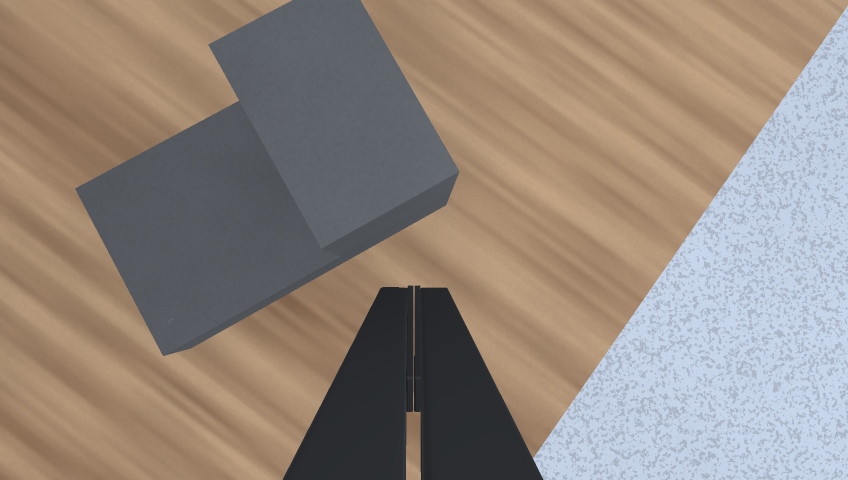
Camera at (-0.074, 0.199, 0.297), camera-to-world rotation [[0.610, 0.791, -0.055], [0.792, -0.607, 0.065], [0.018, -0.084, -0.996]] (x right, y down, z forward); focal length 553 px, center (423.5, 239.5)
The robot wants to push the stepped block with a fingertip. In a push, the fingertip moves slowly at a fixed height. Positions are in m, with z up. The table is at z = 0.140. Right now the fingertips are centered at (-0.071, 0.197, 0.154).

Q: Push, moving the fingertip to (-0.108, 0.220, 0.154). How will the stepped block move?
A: It slides, and turns counterclockwise by about 30° (seen from above).
